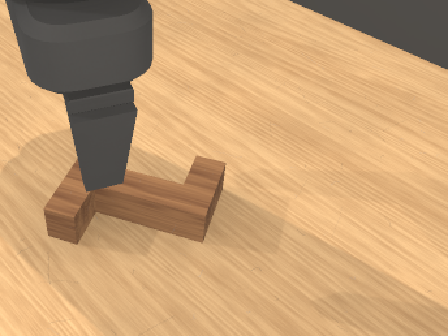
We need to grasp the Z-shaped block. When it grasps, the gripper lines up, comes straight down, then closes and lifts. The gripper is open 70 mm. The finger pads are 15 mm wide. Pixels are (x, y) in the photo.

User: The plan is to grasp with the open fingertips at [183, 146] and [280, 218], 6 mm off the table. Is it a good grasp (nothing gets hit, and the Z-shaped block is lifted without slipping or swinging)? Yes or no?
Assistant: No
